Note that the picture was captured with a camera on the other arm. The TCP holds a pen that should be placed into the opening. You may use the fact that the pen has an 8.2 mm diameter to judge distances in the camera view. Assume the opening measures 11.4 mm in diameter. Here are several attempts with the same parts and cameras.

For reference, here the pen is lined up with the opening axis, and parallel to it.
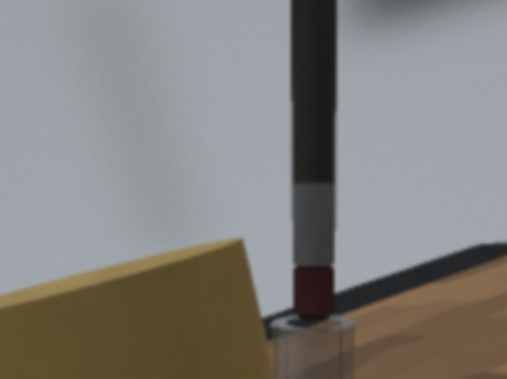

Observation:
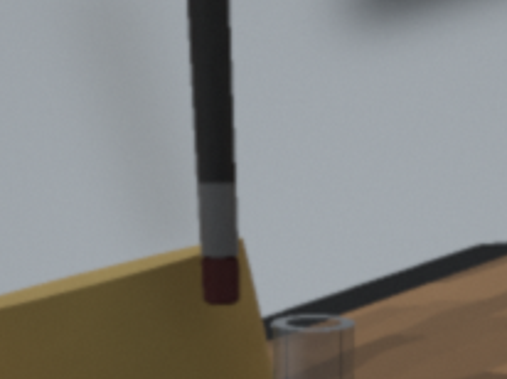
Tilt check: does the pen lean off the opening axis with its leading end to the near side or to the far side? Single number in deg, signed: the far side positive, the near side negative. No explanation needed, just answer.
0.0
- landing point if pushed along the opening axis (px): (222, 309)

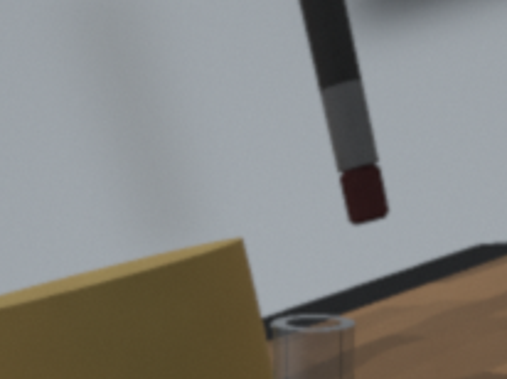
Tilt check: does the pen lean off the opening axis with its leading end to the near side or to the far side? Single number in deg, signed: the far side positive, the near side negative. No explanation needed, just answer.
-2.0
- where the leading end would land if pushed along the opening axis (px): (367, 317)

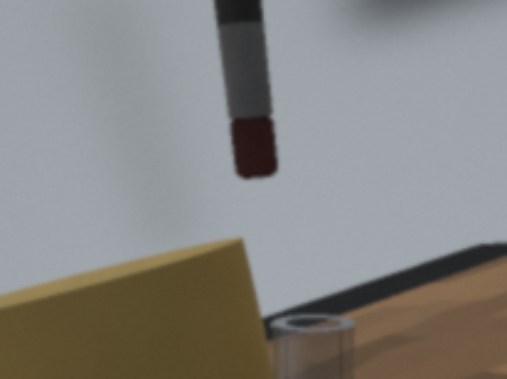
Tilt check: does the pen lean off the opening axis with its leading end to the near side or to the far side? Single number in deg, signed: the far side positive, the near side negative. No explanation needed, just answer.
6.8
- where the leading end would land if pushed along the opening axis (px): (261, 320)

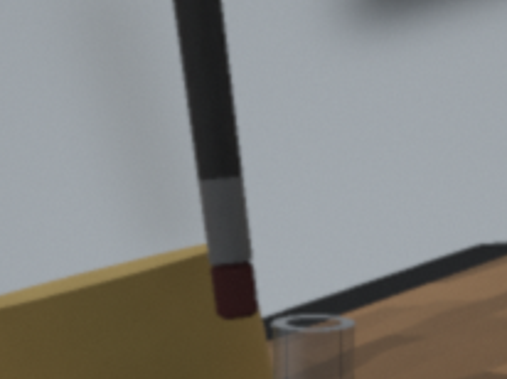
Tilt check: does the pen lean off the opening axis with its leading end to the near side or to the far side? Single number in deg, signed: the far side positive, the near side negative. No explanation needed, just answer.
-1.9
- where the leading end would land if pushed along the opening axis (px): (238, 326)

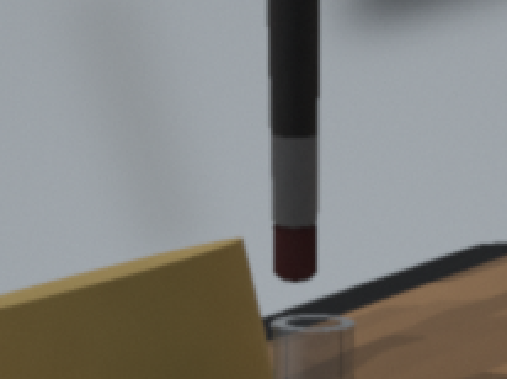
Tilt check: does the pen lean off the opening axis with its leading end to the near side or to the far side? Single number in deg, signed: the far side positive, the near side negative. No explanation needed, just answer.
12.2
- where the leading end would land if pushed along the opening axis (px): (296, 327)

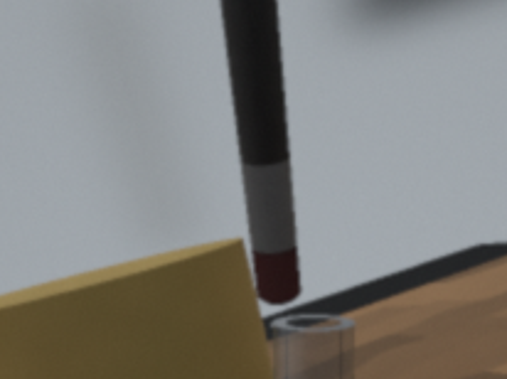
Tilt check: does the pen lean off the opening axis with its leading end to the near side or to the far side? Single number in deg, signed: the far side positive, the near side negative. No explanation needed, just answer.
17.5
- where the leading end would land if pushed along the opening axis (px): (280, 331)

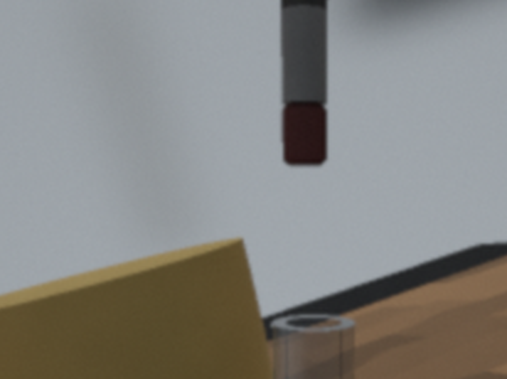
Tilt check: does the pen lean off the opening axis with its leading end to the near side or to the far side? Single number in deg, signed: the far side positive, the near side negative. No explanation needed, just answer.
-0.2
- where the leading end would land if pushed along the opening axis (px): (305, 322)
